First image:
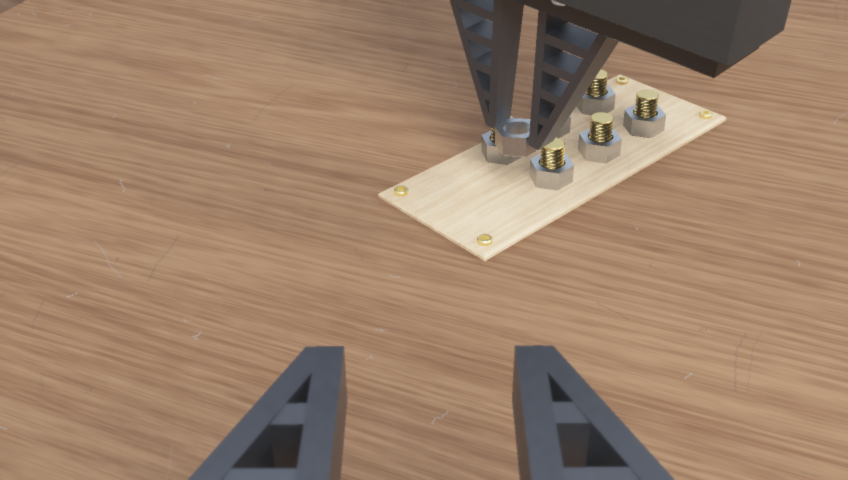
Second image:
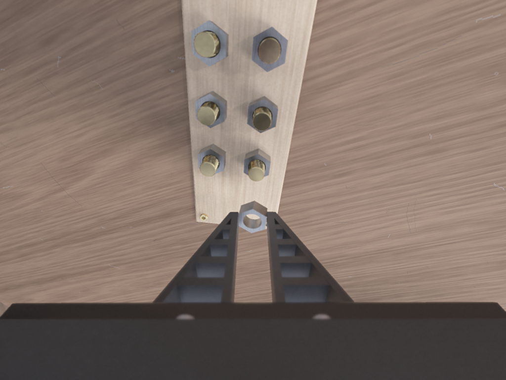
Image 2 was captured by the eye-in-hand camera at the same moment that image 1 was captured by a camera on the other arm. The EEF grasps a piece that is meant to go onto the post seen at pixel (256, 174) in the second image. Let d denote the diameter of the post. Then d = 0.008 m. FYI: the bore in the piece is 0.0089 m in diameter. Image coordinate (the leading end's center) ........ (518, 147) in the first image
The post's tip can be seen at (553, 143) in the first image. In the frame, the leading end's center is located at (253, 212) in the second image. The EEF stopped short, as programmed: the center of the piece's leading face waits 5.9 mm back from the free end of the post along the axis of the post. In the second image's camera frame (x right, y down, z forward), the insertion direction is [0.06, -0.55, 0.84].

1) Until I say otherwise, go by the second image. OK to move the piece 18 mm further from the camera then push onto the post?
Not yet. That move goes the wrong way. Tilt the piece's tail end 4° to the right, pivoting on its leading end. Shift the piece 18 mm nearer to the camera. Then push it straight on.
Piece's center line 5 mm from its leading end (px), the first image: (517, 133)
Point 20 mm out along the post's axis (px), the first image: (556, 88)
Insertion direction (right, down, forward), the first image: [0.02, 0.81, 0.58]
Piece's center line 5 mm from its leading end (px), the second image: (252, 219)
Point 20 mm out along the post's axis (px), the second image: (254, 199)
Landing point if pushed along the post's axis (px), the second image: (254, 205)
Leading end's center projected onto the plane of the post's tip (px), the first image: (517, 163)
